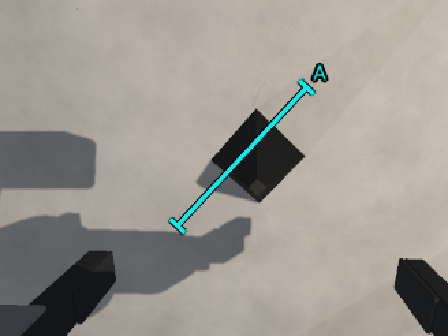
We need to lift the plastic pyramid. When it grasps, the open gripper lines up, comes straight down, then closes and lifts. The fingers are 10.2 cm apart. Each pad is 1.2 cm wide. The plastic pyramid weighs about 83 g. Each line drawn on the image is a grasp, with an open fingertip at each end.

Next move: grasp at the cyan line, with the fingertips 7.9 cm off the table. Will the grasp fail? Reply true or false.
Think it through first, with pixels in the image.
Open fingertips: (177, 225) and (306, 87)
Way in: clear.
Between the pads: nothing. They close 0.4 cm to the side of it.
Answer: true
